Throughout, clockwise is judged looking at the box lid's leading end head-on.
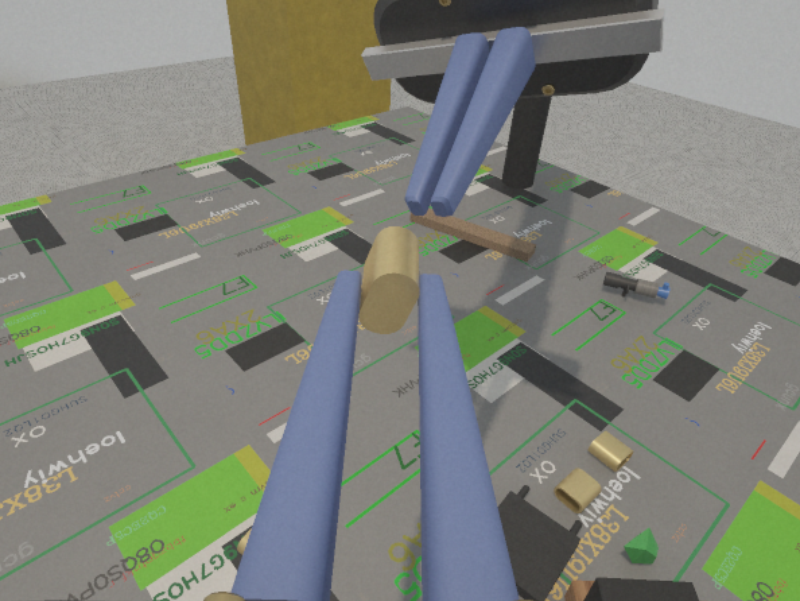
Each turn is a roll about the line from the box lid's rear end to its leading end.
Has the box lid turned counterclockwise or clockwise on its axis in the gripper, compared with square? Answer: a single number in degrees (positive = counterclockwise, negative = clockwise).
18.9
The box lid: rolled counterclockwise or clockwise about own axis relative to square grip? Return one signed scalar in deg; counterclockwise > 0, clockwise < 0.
18.9
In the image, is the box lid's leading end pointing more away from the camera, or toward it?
Away
